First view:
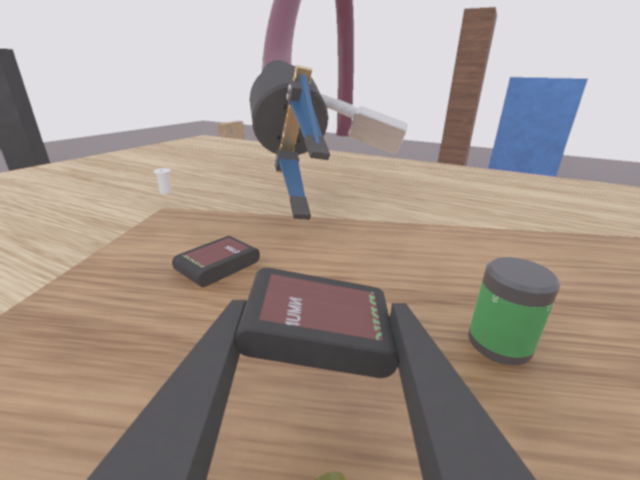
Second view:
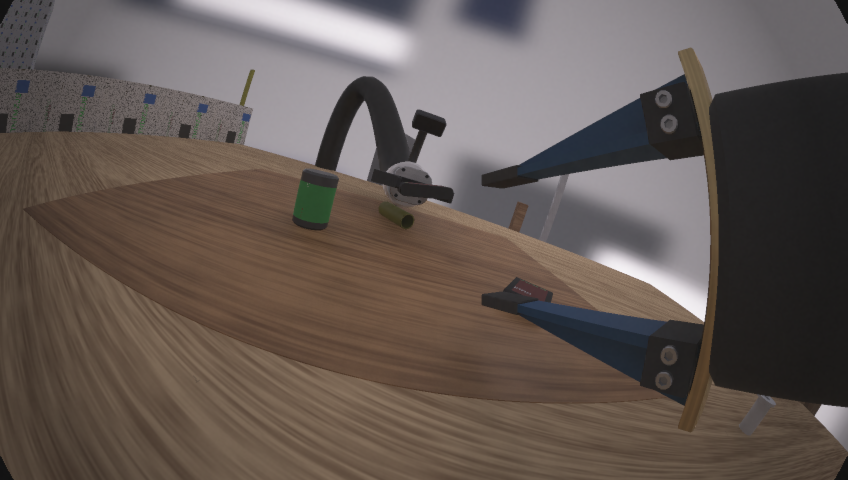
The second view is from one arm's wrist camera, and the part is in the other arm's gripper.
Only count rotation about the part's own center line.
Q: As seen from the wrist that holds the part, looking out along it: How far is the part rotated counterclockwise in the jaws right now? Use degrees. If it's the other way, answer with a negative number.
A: -11

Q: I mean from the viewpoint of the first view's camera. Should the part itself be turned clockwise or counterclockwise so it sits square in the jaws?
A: Counterclockwise

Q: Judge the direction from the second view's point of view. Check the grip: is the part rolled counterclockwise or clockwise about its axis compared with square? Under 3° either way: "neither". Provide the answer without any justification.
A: Counterclockwise

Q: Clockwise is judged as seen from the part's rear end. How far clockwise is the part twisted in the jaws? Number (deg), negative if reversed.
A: +11
